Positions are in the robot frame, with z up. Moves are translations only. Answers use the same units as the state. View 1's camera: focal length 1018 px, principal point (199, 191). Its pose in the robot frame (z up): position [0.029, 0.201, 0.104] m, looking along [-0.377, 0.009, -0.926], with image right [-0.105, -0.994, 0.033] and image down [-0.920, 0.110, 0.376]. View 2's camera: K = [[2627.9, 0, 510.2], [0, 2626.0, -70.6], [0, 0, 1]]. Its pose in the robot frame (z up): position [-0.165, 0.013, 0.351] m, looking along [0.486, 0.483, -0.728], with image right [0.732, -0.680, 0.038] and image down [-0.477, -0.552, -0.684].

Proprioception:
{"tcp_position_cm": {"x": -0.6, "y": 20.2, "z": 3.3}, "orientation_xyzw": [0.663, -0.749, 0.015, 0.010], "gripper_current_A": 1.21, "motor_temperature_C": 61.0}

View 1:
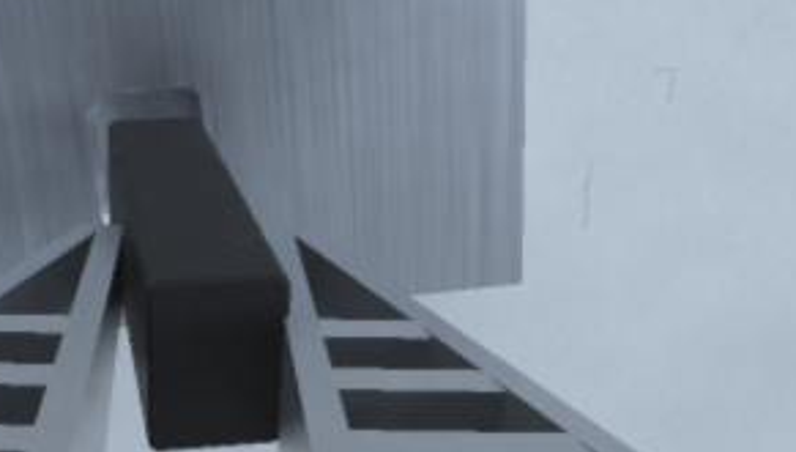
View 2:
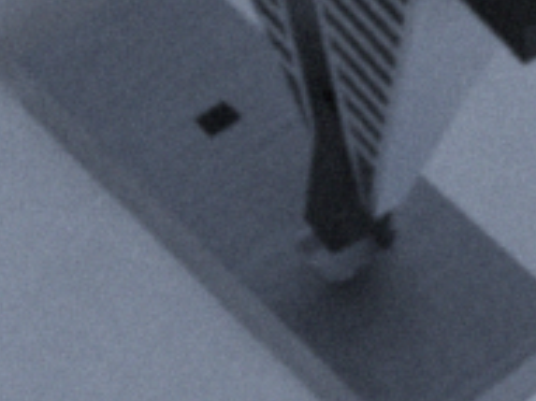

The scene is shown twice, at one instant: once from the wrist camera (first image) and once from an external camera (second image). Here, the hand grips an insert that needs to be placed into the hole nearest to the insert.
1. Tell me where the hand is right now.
{"x": -0.6, "y": 20.2, "z": 3.3}
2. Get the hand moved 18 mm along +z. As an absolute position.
{"x": -0.6, "y": 20.2, "z": 5.1}
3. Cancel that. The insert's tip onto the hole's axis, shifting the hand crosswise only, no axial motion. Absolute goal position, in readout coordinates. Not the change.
{"x": -0.6, "y": 20.2, "z": 3.3}
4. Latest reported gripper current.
1.21 A
